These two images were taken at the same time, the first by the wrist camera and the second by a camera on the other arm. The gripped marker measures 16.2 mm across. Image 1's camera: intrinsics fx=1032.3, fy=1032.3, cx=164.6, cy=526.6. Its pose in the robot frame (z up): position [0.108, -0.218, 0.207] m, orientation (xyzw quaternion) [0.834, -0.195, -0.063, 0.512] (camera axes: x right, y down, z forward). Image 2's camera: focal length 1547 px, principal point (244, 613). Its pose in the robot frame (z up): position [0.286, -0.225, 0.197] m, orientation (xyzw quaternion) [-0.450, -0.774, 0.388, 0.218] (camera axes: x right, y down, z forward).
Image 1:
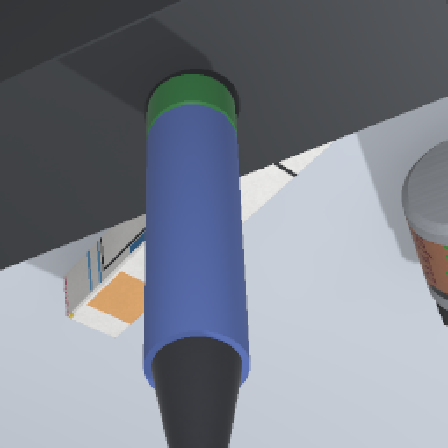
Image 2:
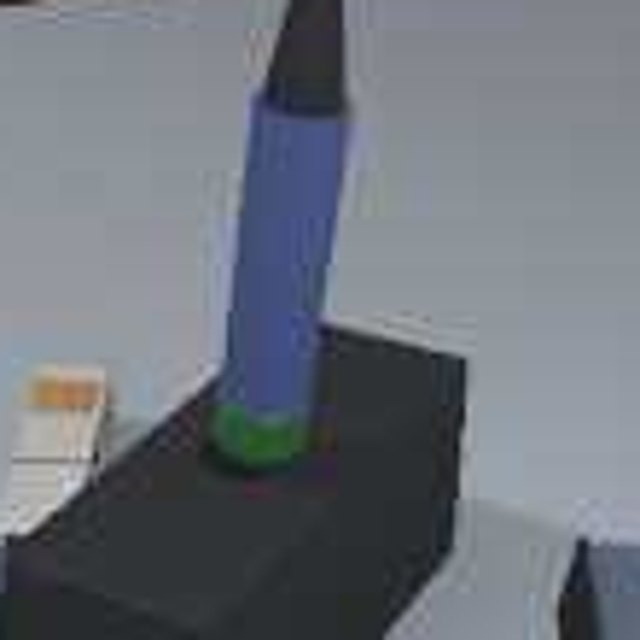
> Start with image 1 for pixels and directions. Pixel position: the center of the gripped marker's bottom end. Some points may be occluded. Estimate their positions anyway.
(191, 110)
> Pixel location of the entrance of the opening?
(191, 110)
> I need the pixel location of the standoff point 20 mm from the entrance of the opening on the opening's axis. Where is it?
(203, 187)
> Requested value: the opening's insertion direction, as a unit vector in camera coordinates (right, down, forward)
[-0.09, -0.88, 0.47]
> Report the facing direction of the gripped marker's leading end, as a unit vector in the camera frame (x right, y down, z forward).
[0.00, -0.84, 0.54]
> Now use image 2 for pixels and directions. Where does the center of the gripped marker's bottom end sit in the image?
(258, 442)
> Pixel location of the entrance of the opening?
(245, 454)
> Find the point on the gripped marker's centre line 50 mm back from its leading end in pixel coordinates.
(293, 177)
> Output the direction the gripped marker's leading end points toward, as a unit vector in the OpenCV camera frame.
[-0.11, 0.79, 0.60]
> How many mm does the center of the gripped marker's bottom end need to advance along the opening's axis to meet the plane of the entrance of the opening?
4 mm
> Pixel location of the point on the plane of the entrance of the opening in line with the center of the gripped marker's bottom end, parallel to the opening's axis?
(258, 460)
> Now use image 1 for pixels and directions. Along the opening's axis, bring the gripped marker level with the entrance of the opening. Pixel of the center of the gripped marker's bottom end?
(189, 96)
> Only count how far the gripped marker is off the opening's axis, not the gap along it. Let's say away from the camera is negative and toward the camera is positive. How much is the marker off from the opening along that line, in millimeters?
+3 mm
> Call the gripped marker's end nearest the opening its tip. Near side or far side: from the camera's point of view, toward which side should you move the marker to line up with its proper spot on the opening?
Far side
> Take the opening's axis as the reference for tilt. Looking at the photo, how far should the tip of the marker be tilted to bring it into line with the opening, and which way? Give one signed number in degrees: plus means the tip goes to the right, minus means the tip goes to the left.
-5°
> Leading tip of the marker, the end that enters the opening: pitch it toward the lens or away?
Toward the lens
